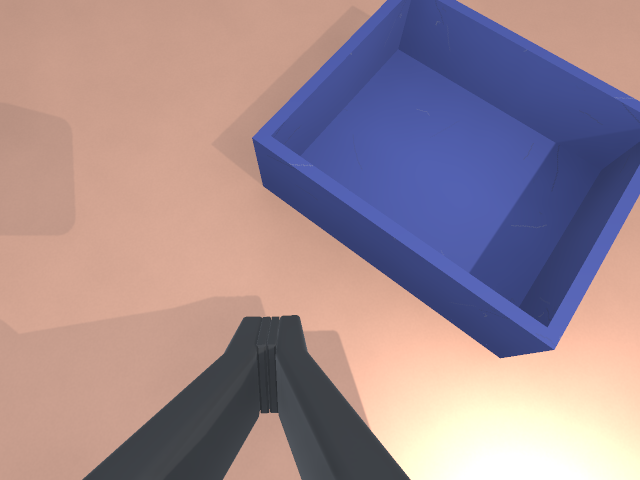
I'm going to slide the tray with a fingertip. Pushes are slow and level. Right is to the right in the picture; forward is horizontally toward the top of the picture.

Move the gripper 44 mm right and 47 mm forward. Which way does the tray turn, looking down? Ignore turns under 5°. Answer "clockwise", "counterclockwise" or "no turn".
no turn

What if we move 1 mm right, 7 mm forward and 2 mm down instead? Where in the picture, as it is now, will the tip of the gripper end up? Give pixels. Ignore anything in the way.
(277, 321)

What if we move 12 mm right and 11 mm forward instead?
(315, 306)

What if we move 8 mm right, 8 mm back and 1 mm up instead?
(300, 378)

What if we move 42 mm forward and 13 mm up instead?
(274, 191)

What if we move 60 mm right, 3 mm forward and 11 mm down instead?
(468, 341)
